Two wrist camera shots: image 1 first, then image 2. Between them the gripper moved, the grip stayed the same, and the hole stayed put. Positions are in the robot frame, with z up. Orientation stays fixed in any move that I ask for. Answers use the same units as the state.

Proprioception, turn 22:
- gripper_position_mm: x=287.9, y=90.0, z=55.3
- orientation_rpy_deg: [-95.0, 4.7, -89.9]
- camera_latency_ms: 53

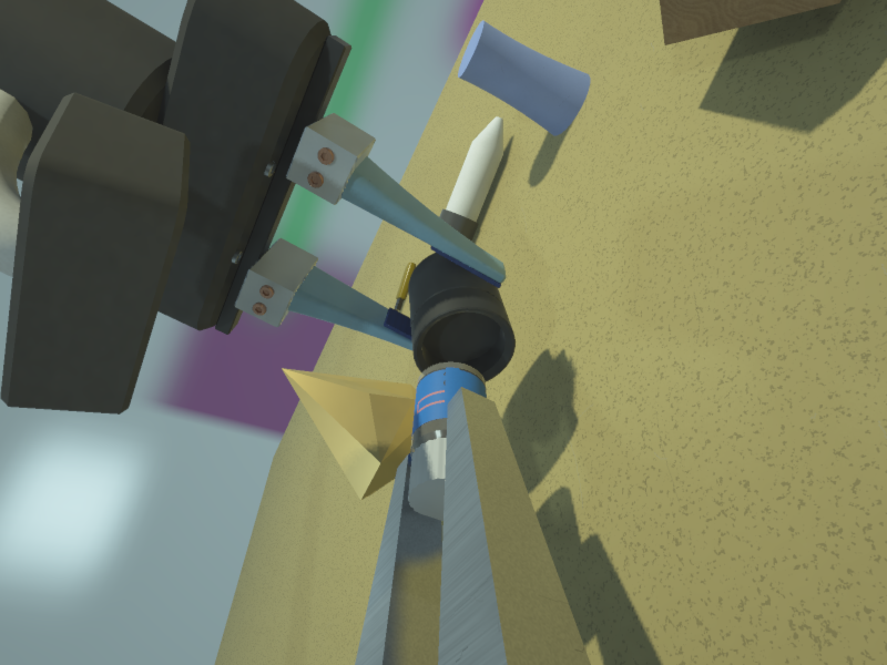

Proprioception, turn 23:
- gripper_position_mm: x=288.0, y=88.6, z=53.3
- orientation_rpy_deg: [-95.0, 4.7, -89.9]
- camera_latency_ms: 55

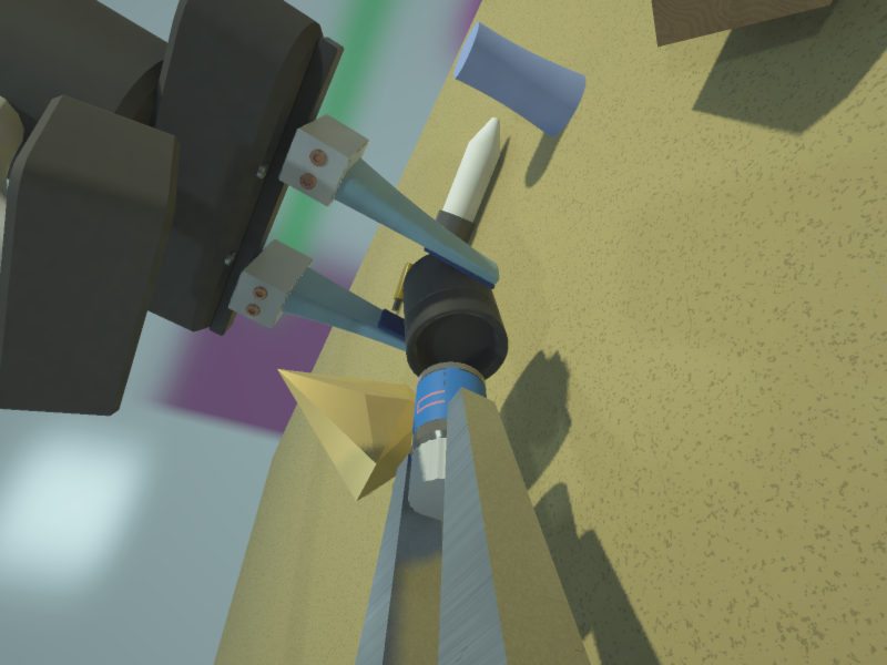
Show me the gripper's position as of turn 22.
x=287.9, y=90.0, z=55.3

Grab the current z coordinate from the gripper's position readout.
53.3
